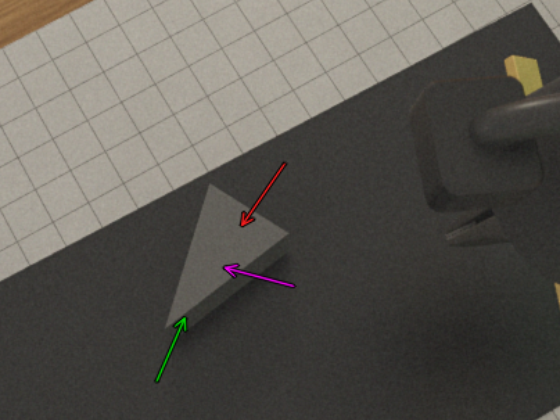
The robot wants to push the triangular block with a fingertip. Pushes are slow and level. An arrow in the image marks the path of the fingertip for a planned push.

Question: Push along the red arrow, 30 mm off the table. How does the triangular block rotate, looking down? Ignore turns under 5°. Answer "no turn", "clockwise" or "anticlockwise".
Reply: no turn

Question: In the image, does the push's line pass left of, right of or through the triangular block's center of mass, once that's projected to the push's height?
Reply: Through it

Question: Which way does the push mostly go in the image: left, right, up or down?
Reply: down

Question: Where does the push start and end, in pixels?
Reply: From [284, 163] to [242, 225]
